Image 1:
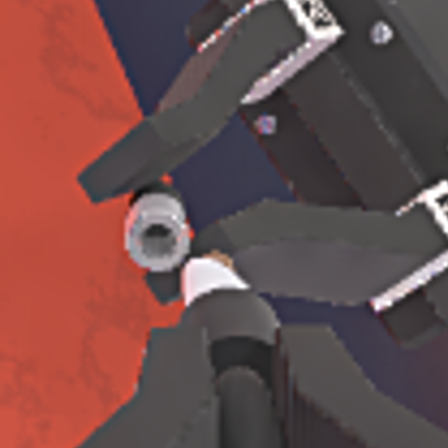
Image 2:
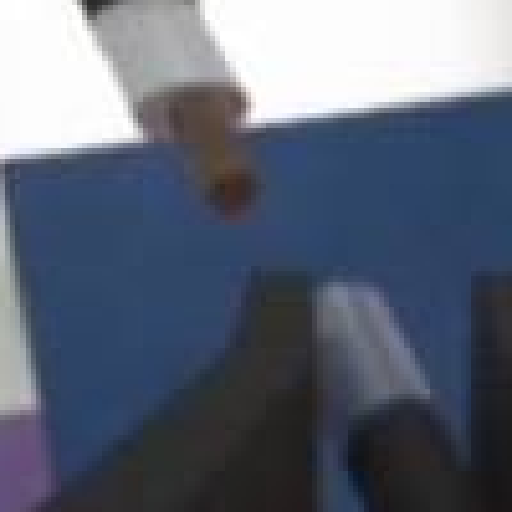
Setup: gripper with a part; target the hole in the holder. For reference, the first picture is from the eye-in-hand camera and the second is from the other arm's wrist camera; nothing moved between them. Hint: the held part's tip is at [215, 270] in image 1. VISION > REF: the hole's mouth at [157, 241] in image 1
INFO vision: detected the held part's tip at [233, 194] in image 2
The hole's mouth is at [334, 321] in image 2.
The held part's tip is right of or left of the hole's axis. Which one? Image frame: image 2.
Left

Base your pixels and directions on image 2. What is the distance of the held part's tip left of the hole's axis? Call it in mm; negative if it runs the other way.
4.0

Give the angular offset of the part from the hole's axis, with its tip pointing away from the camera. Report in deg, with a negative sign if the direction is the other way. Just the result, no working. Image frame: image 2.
-1

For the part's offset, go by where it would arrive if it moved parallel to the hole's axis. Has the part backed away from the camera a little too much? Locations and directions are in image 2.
No

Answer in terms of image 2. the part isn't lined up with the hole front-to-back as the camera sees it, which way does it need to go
back, away from the camera

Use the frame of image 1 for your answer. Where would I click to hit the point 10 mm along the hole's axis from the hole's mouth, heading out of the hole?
[158, 253]

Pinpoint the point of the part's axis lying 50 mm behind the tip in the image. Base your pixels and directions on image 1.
[233, 363]

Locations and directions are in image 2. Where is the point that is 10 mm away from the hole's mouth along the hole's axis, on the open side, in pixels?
[306, 263]

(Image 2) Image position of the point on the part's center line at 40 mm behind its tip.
[144, 16]

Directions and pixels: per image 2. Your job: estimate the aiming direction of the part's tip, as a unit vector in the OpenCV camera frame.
[0.31, 0.61, -0.73]

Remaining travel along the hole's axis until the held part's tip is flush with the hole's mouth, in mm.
16.2 mm

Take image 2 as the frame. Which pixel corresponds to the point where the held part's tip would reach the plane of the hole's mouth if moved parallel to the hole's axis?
[275, 285]

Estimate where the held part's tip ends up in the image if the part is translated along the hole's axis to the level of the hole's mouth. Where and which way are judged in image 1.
[210, 249]
